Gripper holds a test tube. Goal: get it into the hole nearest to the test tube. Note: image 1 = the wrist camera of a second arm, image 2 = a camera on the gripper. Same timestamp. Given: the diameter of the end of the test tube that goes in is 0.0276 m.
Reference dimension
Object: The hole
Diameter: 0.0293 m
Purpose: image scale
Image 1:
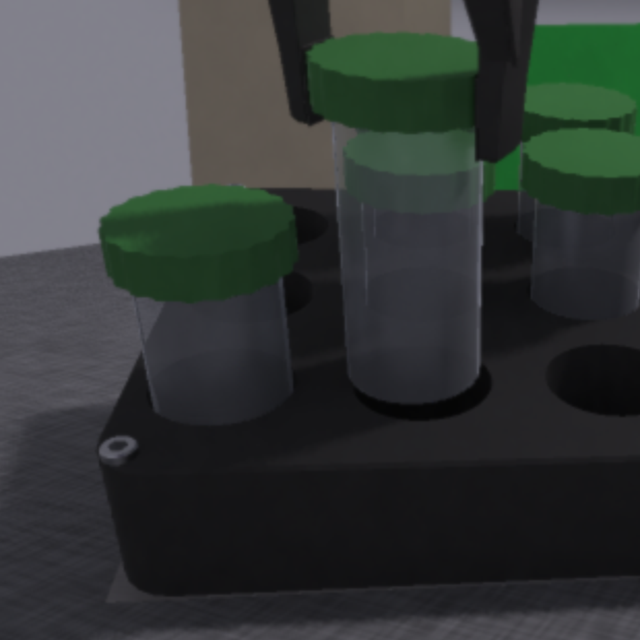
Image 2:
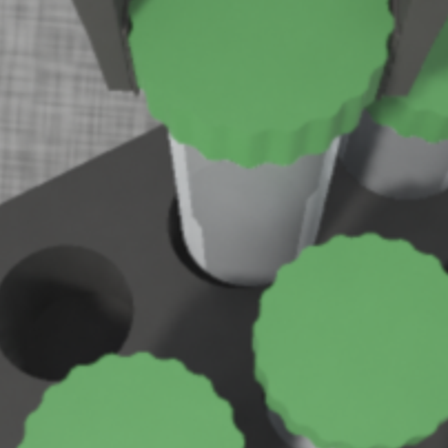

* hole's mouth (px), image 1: [422, 381]
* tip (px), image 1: [414, 371]
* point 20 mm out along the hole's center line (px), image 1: [421, 297]
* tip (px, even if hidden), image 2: [250, 224]
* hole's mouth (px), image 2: [237, 222]
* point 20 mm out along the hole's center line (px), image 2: [237, 178]
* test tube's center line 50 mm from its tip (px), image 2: [256, 86]
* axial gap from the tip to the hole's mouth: 1.2 mm
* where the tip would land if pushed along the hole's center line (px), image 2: [249, 227]
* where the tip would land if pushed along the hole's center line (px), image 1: [414, 376]
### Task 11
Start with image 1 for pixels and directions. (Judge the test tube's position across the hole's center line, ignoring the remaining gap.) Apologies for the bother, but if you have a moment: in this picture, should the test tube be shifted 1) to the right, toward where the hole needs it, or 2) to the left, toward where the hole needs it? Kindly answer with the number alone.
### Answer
1
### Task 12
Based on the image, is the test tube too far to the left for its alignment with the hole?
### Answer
Yes
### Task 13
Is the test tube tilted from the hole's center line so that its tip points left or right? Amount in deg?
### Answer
0 degrees
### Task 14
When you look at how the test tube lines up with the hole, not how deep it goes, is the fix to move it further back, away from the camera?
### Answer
No
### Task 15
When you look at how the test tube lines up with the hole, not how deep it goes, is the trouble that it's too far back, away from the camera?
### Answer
Yes
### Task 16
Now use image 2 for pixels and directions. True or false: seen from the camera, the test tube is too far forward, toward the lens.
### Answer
True
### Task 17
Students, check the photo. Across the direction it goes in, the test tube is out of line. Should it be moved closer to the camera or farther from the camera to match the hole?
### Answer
Farther
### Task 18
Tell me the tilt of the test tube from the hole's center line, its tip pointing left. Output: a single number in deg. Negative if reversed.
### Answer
0
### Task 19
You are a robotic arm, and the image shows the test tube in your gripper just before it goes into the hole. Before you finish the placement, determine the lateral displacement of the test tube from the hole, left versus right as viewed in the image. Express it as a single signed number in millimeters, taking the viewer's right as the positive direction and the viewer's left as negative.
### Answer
+2.6 mm
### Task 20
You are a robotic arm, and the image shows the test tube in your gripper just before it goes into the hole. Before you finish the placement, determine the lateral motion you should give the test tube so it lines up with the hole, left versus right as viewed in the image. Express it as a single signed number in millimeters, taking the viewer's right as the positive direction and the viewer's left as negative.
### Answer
-2.6 mm
